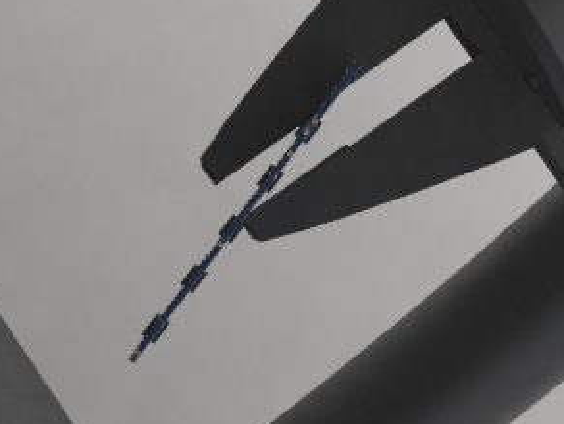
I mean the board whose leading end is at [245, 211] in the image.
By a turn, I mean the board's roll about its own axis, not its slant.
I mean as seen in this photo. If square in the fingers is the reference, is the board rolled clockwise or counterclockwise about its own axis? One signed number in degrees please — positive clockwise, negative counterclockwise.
-17.2
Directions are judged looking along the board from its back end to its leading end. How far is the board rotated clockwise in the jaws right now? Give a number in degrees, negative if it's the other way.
17.2
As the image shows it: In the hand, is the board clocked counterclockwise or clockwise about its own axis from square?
counterclockwise
